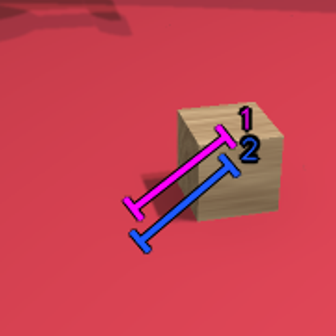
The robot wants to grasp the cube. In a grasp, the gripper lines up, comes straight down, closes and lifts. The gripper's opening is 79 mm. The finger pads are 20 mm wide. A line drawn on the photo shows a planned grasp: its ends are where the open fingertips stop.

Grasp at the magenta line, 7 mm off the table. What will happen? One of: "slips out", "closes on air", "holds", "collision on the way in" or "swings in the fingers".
slips out
